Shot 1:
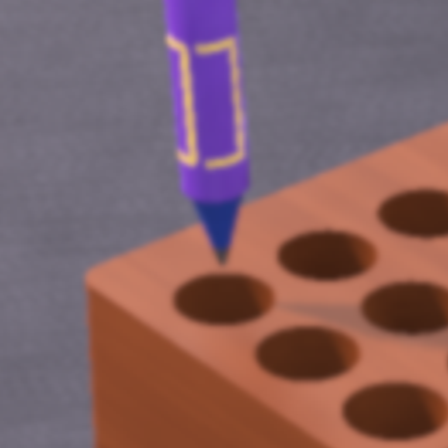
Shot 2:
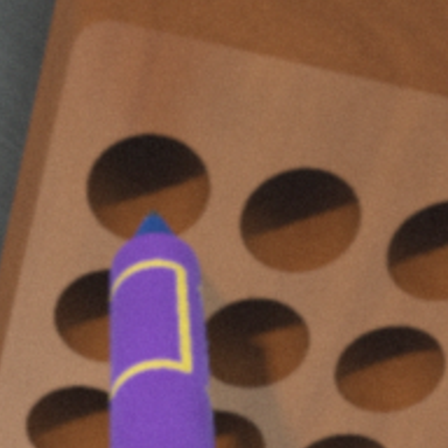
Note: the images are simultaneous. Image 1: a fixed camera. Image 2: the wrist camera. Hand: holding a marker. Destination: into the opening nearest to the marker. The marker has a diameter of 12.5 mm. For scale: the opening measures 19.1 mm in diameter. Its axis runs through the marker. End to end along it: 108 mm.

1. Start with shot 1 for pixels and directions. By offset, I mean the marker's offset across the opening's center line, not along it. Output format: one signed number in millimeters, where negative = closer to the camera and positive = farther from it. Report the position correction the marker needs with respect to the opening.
-0.7
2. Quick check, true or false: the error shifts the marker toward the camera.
False
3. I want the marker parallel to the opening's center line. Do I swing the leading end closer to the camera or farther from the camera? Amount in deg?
Farther, 1°
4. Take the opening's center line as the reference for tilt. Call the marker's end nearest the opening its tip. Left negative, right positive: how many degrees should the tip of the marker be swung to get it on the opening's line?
-3°
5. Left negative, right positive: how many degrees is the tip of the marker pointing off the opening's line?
3°
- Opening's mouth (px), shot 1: (223, 299)
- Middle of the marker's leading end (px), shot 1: (222, 264)
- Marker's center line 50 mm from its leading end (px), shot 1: (202, 20)
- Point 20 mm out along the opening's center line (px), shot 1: (221, 205)
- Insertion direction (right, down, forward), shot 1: [0.04, 0.87, 0.50]
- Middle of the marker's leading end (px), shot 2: (153, 213)
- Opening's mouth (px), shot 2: (148, 189)
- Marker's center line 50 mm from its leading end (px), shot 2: (161, 417)
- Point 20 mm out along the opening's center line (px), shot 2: (152, 265)
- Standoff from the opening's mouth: 7.1 mm
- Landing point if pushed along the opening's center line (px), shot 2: (151, 187)
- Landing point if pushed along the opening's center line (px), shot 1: (223, 297)
